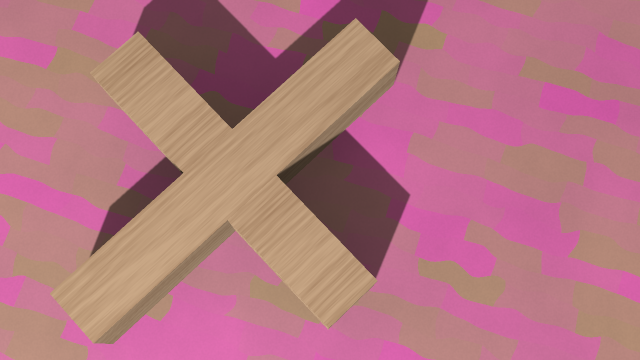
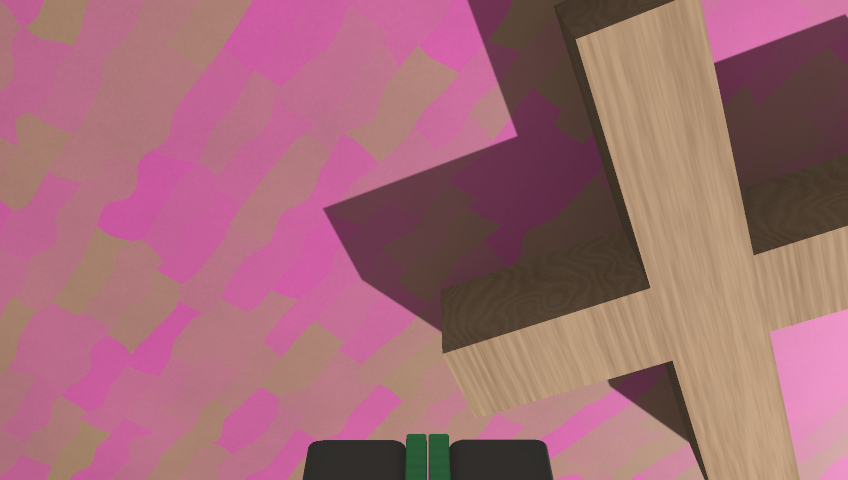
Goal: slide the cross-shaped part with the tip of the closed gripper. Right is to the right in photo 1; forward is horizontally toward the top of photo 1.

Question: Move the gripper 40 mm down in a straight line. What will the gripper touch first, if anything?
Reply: Nothing
